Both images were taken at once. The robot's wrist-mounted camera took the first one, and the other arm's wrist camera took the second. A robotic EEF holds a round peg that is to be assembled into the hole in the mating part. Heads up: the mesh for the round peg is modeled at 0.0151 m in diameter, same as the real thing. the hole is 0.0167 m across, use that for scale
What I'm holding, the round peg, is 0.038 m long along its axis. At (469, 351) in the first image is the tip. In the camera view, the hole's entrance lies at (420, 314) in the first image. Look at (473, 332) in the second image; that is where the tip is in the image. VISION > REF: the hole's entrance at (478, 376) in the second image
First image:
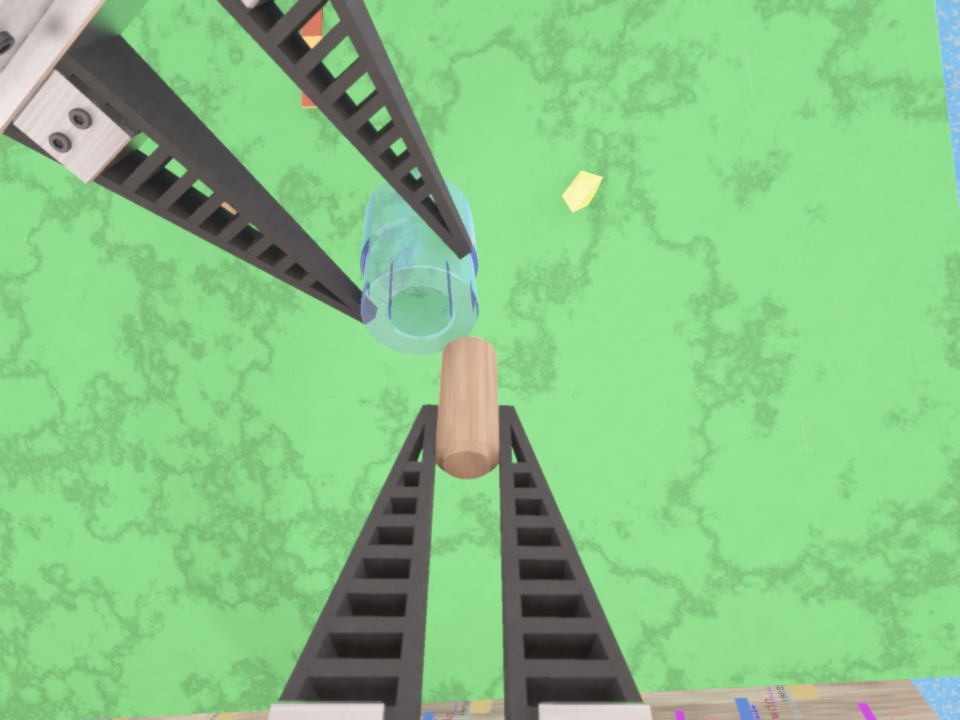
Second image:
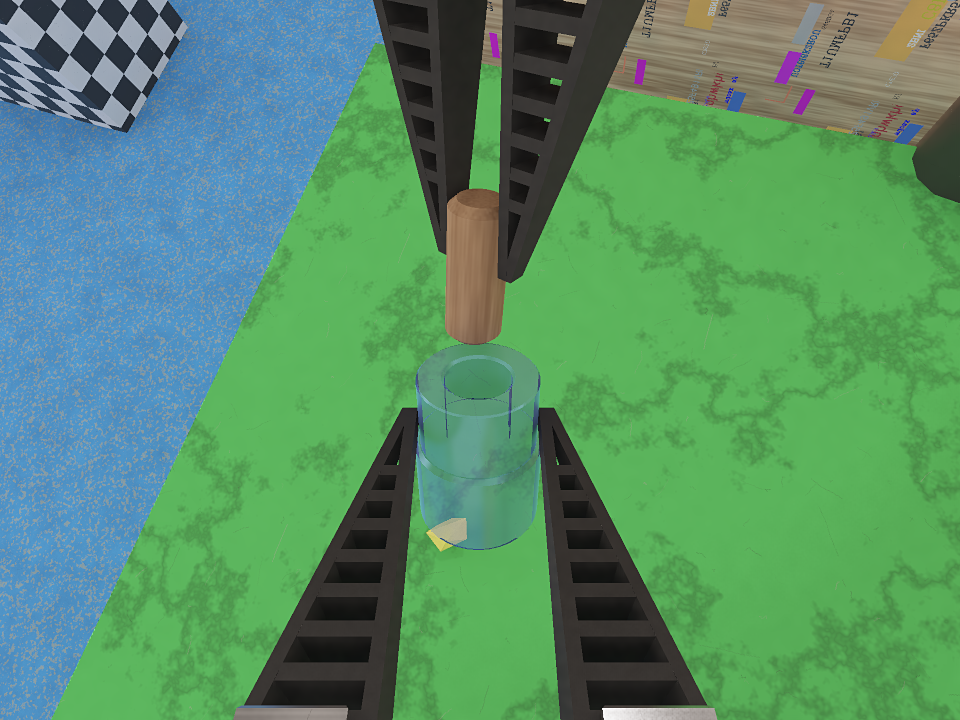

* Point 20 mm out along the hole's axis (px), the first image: (421, 369)
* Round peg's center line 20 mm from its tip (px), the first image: (468, 406)
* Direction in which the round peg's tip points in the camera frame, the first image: [0.00, -0.69, 0.72]
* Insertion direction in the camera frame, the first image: [-0.09, -0.70, 0.71]
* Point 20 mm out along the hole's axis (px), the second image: (477, 304)
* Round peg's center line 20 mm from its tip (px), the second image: (476, 267)
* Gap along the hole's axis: 0.6 mm
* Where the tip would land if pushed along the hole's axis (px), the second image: (473, 334)
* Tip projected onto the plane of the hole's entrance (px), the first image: (469, 350)

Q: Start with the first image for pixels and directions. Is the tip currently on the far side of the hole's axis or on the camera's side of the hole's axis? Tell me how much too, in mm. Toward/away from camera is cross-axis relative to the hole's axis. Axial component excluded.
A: 14.1 mm to the far side

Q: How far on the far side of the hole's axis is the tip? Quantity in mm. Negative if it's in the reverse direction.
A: 14.1

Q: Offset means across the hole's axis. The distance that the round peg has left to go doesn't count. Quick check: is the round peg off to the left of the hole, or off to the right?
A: It's off to the right.

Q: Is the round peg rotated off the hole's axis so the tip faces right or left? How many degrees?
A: 4.9° right

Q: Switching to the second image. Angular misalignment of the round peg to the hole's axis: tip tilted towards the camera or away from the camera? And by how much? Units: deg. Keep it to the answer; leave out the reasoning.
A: 3.9° away

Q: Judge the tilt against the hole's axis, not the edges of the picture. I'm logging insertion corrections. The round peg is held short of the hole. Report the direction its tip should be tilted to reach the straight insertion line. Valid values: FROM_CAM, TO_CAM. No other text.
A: TO_CAM

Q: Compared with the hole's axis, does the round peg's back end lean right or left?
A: Right

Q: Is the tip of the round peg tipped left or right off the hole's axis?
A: Left
